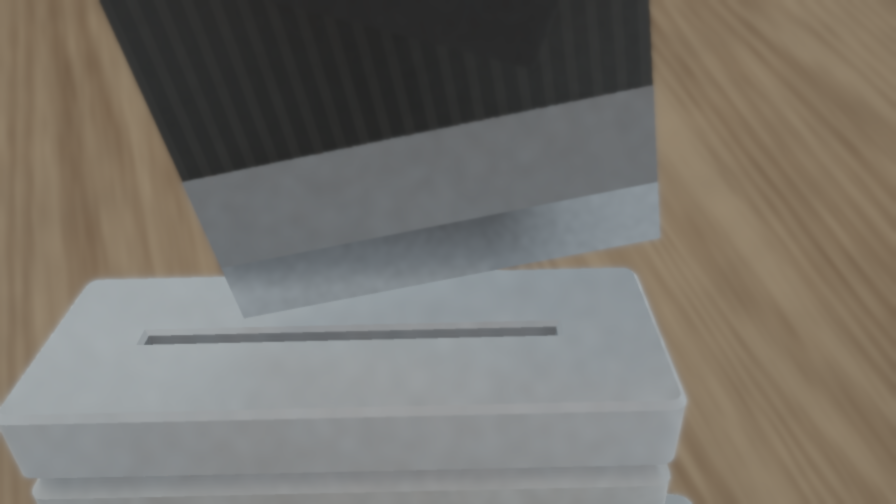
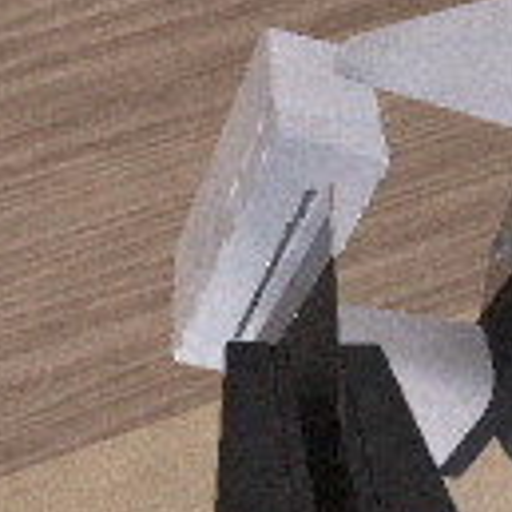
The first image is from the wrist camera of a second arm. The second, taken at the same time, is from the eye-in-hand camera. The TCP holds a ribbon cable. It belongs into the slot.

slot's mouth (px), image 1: (351, 332)
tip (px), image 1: (447, 276)
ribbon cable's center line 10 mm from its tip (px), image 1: (412, 133)
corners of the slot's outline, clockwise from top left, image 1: (150, 332), (553, 322), (556, 332), (144, 341)
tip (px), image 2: (289, 256)
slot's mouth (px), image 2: (271, 271)
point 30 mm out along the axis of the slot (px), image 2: (286, 457)
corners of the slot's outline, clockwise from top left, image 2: (307, 190), (315, 192), (240, 341), (233, 339)
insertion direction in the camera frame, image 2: [0.03, -0.76, 0.65]
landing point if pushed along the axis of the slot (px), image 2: (287, 234)
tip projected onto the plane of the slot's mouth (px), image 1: (449, 327)
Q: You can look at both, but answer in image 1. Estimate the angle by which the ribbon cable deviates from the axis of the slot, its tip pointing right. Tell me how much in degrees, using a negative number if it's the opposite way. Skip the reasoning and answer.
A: +10.2
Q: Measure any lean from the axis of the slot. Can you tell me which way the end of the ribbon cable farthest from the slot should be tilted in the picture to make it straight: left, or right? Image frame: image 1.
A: Right
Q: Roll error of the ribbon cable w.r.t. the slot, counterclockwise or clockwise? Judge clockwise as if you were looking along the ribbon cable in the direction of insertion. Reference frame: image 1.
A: counterclockwise
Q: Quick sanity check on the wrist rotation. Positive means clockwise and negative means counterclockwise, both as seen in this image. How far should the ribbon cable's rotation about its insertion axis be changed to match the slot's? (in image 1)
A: 2.2°
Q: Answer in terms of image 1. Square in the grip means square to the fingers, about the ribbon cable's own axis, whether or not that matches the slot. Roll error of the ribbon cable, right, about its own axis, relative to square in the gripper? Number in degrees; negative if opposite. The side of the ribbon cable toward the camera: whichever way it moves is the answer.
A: -13.9
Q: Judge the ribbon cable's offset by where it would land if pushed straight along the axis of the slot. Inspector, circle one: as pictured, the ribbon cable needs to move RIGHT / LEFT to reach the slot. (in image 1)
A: Left
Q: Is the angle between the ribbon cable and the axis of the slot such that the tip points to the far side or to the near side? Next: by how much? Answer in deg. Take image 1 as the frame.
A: far side, 0.1°
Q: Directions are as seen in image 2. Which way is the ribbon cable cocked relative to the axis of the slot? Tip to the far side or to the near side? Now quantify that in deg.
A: near side, 9.6°
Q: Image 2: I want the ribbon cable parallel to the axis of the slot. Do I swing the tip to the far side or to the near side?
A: far side
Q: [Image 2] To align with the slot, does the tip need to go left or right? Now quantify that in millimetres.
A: left, 2 mm
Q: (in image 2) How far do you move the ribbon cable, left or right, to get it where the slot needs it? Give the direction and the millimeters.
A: 2 mm left
